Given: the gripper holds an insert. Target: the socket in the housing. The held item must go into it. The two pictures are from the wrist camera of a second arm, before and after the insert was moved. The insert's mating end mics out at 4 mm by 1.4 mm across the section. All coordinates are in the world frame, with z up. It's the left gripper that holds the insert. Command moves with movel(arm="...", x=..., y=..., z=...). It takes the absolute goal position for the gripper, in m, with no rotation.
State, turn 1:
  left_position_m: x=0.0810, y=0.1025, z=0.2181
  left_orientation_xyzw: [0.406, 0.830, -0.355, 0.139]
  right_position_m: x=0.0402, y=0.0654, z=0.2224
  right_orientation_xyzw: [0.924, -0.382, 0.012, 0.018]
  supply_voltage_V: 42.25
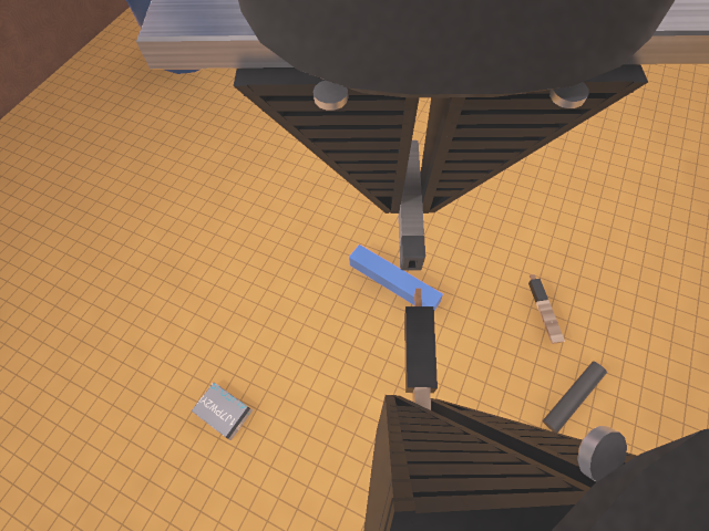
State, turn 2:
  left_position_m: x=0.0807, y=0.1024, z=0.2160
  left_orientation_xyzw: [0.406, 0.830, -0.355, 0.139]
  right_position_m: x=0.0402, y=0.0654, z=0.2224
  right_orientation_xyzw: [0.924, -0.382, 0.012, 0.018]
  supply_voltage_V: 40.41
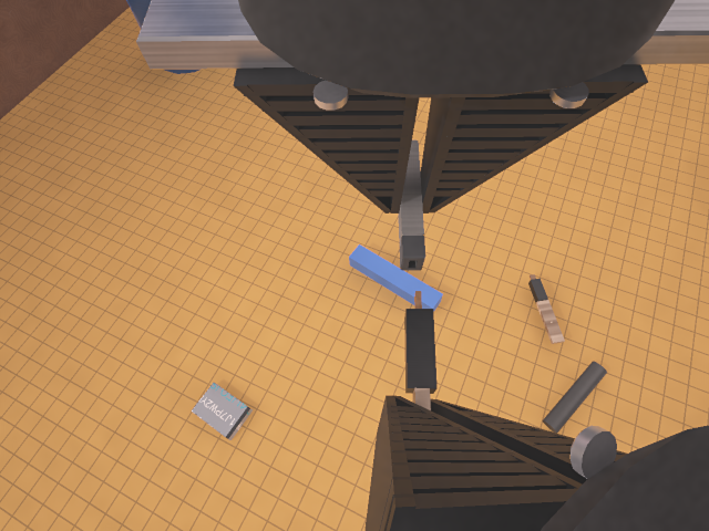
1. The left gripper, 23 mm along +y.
movel(arm="left", x=0.0807, y=0.1254, z=0.2160)

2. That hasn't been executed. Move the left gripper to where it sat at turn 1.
movel(arm="left", x=0.0810, y=0.1025, z=0.2181)

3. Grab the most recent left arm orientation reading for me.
[0.406, 0.830, -0.355, 0.139]
